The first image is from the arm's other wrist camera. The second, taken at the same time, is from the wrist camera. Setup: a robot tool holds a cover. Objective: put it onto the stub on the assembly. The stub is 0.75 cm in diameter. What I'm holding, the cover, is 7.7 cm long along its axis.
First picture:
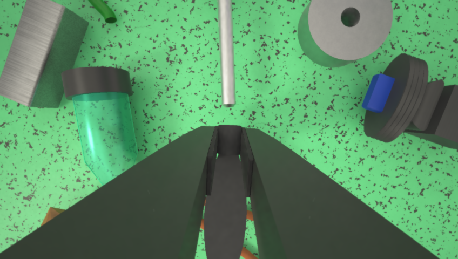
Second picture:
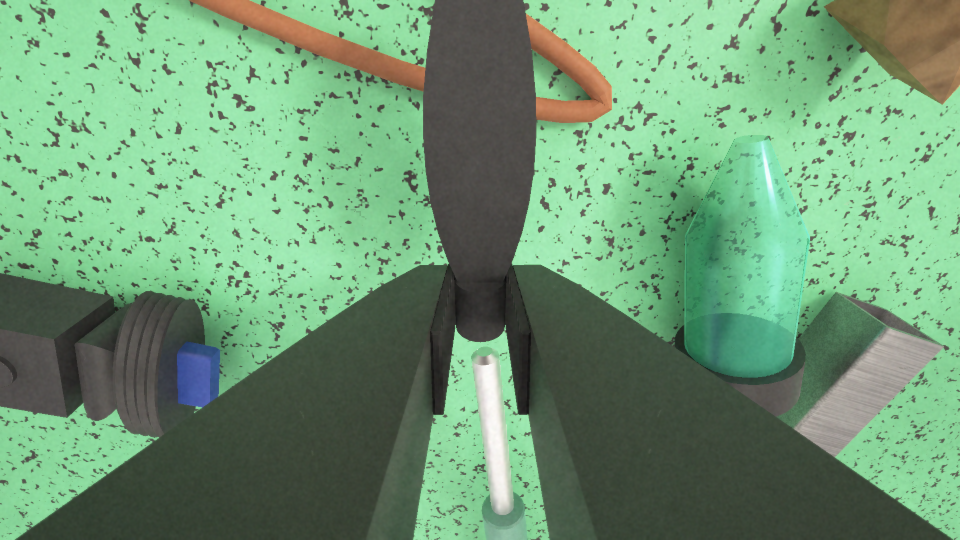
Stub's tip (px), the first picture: (229, 107)
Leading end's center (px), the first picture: (230, 125)
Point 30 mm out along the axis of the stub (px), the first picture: (231, 163)
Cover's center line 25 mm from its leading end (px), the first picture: (227, 173)
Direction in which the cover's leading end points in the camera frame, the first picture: [0.05, -1.00, 0.03]
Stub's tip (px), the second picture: (484, 351)
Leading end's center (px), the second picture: (480, 326)
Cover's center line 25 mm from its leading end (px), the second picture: (480, 238)
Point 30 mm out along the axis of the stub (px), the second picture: (472, 248)
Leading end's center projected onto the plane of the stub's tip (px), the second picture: (484, 356)
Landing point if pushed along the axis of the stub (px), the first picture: (229, 107)
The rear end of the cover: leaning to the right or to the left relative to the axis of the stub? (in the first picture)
Left
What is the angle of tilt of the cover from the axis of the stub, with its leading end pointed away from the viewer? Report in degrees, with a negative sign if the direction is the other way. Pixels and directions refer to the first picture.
+5.7
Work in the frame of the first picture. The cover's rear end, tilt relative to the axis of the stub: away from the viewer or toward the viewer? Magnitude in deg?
5.7 degrees toward
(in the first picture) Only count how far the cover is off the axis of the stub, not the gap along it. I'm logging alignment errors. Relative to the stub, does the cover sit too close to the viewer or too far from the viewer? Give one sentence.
It sits too close to the viewer.
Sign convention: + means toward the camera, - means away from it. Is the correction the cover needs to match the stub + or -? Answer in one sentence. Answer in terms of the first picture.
The correction is -.
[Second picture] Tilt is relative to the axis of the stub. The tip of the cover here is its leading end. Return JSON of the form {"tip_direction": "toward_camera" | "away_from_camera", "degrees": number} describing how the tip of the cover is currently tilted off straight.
{"tip_direction": "away_from_camera", "degrees": 5.9}
